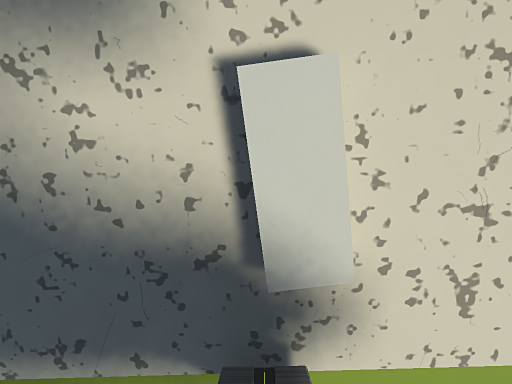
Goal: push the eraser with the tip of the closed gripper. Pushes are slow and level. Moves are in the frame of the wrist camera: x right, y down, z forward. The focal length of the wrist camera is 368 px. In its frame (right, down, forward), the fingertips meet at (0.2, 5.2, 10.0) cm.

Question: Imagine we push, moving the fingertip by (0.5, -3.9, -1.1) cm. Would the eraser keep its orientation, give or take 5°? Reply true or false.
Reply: true
